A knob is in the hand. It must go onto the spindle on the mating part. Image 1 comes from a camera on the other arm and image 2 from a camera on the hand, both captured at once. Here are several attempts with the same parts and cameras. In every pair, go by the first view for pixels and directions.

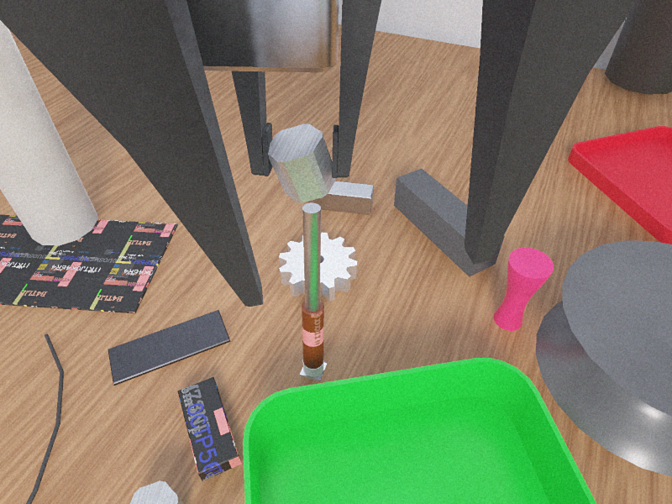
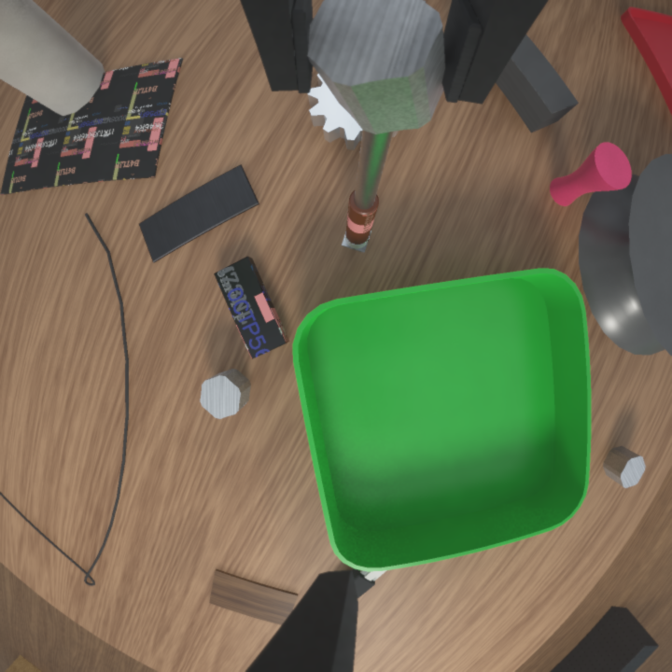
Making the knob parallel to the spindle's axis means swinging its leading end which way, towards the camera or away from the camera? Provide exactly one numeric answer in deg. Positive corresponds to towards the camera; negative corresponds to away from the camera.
9
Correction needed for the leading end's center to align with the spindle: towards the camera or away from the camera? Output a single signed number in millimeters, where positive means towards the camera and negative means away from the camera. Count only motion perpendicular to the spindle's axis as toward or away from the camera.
-4.7
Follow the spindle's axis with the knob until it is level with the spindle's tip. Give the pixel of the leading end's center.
(311, 213)
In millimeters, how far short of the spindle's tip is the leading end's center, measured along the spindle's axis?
15.3 mm

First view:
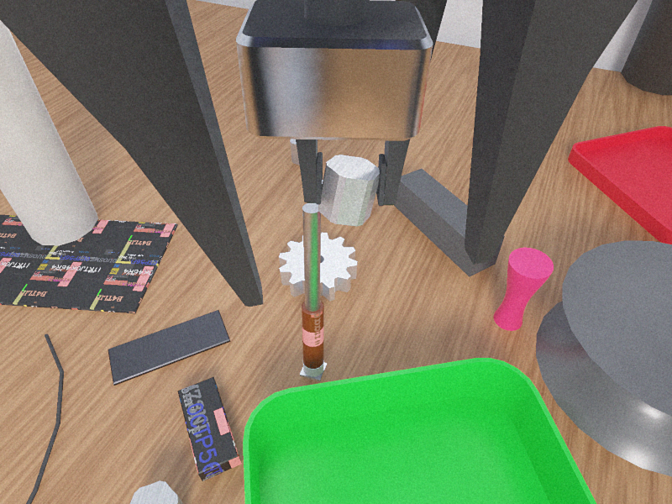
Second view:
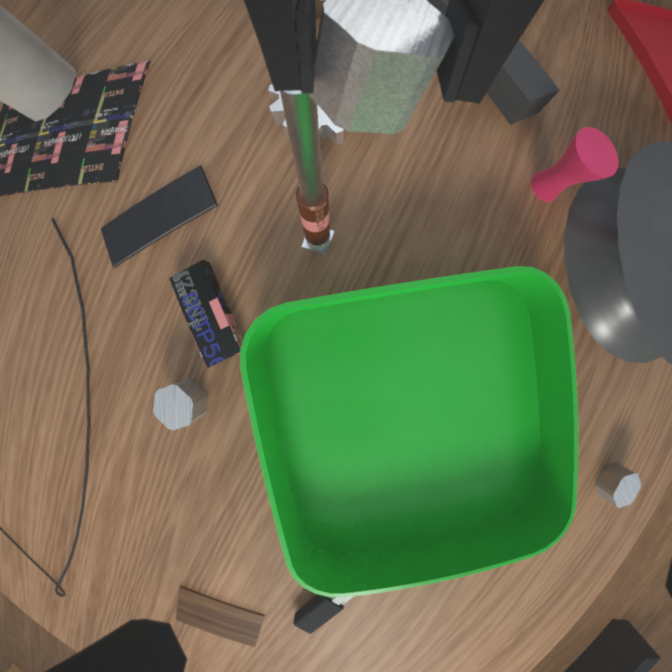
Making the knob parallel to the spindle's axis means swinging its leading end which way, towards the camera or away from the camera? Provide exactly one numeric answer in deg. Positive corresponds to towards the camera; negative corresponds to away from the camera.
-4
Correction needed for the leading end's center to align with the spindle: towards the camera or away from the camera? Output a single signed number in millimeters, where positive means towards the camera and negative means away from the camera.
-6.2
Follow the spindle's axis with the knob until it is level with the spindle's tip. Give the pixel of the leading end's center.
(343, 216)
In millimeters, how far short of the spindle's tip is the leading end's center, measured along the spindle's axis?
2.1 mm

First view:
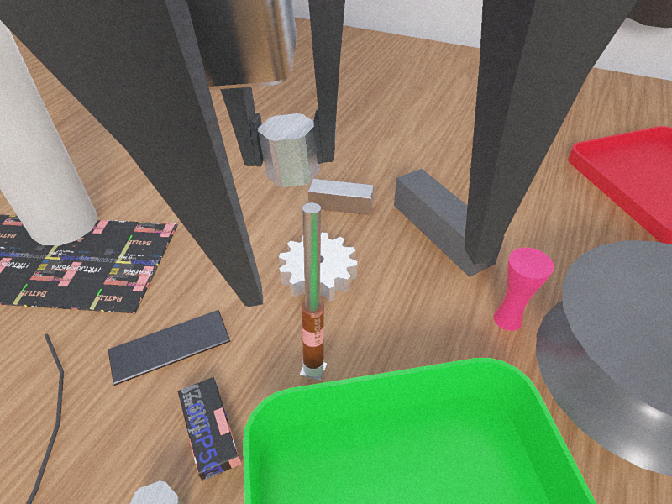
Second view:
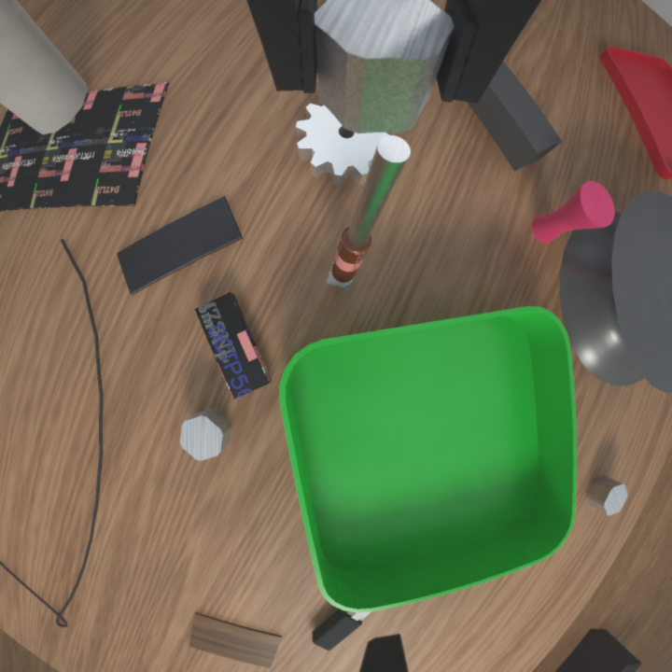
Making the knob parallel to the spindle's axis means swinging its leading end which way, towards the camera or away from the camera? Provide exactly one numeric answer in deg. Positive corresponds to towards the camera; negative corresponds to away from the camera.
3
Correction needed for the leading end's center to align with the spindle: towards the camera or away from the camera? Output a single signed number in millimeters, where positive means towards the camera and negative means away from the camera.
3.4
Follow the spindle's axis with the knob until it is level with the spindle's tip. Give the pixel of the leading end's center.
(294, 204)
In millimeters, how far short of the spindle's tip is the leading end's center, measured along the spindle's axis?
16.1 mm

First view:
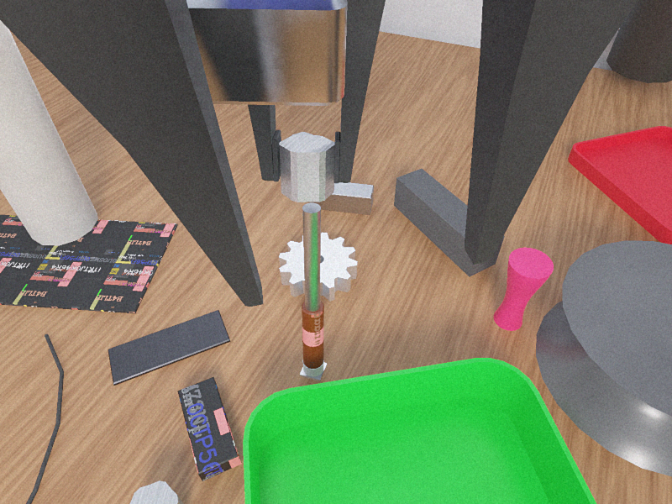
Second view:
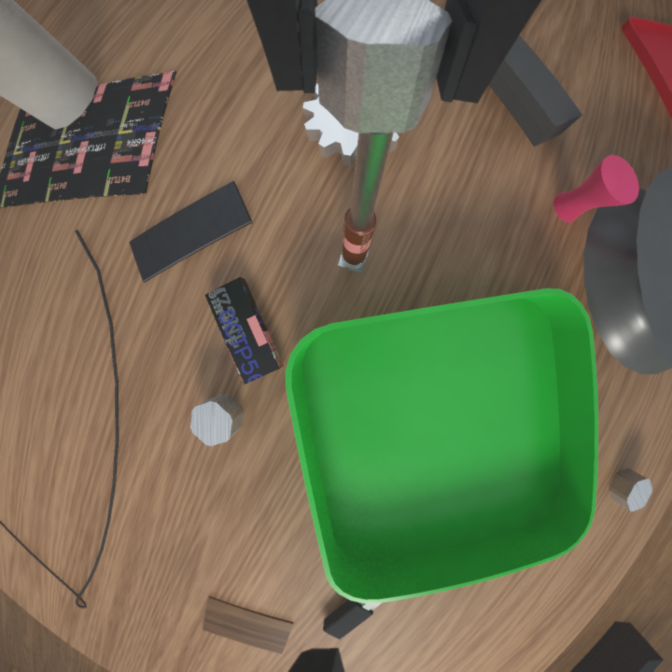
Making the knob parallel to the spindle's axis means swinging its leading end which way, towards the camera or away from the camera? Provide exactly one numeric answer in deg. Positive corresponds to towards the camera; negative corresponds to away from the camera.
-7
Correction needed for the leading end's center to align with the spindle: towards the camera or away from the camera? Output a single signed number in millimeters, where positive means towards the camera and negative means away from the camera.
0.0
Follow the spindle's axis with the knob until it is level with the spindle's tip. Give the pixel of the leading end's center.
(307, 208)
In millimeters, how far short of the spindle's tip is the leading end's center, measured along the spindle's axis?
8.5 mm

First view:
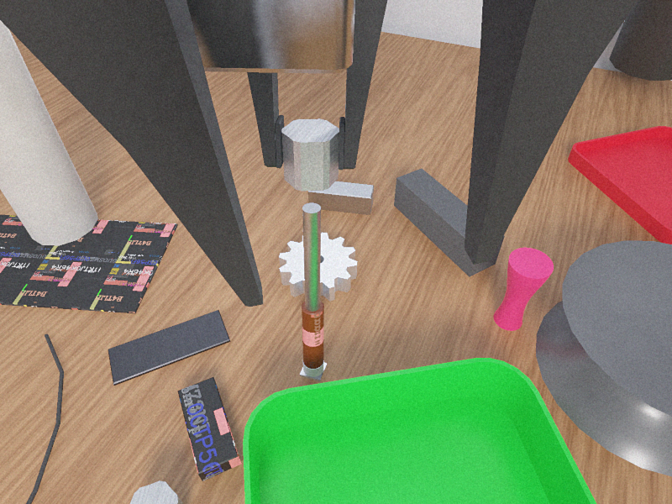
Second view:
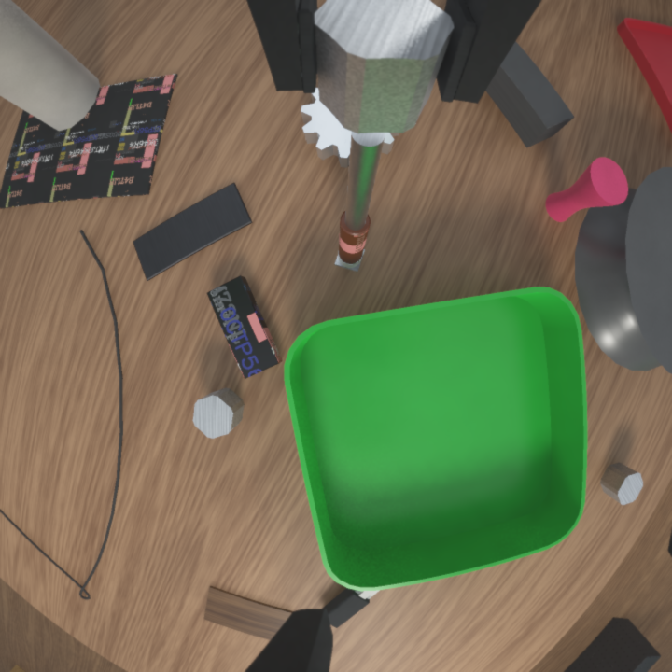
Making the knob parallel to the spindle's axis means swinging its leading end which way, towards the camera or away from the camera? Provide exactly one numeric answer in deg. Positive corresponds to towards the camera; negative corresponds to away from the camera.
0
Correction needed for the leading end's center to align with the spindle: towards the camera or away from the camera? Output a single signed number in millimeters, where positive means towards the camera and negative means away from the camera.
0.0
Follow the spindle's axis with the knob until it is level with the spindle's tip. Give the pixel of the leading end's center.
(311, 208)
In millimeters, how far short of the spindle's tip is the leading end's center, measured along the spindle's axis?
15.4 mm
